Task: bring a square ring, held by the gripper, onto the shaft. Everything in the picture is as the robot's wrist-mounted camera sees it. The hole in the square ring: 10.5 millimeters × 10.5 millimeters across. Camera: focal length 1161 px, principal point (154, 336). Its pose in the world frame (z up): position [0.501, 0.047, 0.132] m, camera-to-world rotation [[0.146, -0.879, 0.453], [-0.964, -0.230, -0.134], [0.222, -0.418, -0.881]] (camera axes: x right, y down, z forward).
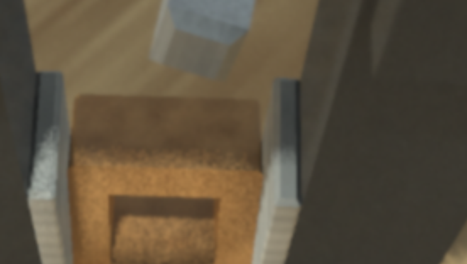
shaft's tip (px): (195, 54)
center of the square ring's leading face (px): (165, 160)
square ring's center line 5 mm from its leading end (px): (164, 197)
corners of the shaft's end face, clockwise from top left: (175, 28), (229, 45), (214, 80), (162, 64)
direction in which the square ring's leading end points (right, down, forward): [0.03, -0.81, 0.59]
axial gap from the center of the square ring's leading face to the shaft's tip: 14 mm
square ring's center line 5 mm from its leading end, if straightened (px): (156, 201)
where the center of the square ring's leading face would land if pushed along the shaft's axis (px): (188, 53)
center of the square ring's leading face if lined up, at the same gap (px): (172, 162)
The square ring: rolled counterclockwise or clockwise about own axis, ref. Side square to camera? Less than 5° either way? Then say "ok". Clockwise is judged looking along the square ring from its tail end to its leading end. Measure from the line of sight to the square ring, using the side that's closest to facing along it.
ok
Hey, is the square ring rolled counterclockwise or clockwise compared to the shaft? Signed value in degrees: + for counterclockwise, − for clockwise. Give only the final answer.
13
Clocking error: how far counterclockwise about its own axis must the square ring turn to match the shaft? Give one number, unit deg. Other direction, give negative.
-13
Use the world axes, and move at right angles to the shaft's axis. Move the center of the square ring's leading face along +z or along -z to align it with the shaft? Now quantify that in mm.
0 mm
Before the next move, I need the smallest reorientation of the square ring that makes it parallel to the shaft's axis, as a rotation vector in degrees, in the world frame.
[0, -10, -7]
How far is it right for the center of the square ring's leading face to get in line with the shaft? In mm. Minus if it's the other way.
1
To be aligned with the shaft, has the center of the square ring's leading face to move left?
no
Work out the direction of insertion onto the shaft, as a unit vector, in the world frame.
[1.00, -0.03, 0.00]
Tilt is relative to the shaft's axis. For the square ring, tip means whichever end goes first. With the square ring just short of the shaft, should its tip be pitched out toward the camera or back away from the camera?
Out toward the camera
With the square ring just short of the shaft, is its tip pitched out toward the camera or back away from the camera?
Back away from the camera
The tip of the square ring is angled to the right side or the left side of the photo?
It is angled to the left side.
